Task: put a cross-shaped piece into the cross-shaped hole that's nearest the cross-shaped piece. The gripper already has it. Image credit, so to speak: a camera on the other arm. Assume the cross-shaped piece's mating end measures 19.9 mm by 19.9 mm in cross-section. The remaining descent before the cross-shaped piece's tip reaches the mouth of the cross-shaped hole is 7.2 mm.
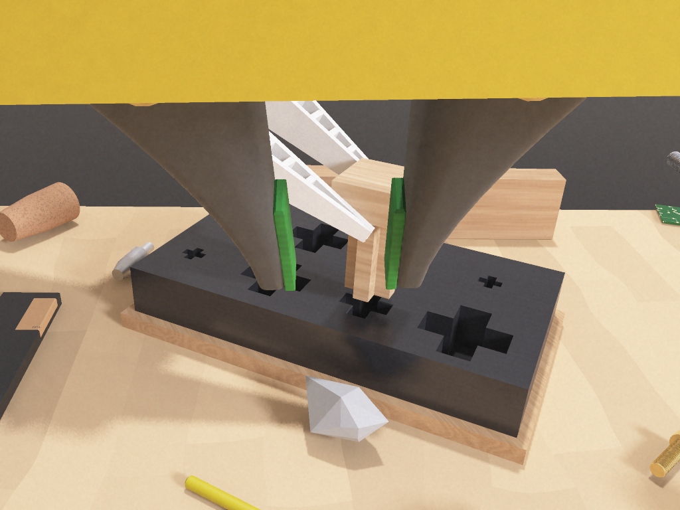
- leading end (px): (369, 289)
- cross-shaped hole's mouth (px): (365, 302)
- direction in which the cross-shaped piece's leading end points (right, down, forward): [-0.06, 0.88, 0.47]
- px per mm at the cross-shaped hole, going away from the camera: 1.3
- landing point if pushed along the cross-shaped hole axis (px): (368, 303)
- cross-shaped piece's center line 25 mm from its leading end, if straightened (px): (374, 236)
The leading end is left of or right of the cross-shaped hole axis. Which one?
right
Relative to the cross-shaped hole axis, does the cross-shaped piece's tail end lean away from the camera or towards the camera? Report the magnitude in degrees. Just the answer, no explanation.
1° away
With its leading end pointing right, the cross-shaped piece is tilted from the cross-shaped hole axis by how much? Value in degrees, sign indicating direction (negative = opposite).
0
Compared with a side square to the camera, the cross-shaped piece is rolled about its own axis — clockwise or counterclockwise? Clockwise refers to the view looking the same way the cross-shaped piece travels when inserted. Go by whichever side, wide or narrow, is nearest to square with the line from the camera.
clockwise
